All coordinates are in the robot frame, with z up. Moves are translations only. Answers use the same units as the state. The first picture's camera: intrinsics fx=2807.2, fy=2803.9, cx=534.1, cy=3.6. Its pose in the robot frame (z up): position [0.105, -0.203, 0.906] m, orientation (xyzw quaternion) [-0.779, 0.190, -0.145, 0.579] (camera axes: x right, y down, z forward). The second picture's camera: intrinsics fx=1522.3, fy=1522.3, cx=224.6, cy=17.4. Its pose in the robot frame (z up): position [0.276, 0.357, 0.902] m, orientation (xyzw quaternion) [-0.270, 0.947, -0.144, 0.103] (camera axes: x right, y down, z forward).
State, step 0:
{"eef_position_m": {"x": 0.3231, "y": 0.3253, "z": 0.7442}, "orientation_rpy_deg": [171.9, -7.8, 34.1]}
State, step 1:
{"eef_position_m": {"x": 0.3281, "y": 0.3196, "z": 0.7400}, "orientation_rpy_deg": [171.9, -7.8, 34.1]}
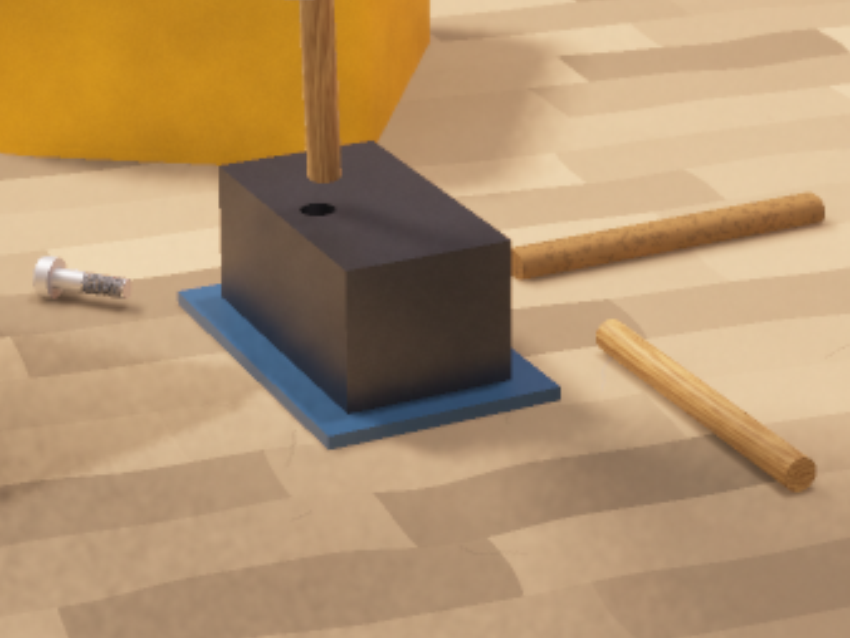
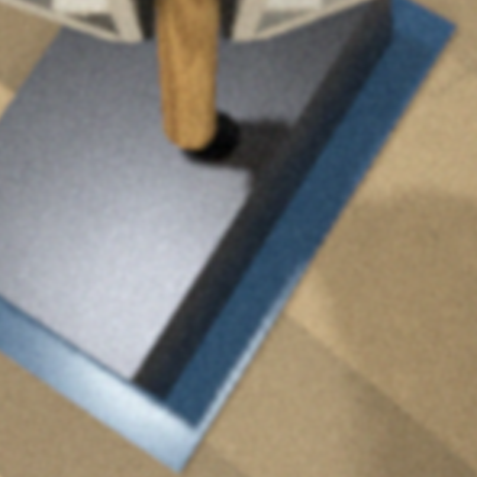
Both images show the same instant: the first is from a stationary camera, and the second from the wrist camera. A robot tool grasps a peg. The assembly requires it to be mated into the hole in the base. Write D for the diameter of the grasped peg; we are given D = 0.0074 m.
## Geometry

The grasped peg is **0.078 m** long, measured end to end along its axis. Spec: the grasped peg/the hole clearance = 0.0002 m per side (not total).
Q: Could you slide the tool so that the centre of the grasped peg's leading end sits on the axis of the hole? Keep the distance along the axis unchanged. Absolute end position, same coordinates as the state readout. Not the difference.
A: {"x": 0.3258, "y": 0.3181, "z": 0.7400}
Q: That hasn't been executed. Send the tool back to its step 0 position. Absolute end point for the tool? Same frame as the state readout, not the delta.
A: {"x": 0.3231, "y": 0.3253, "z": 0.7442}
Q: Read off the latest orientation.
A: [171.9, -7.8, 34.1]
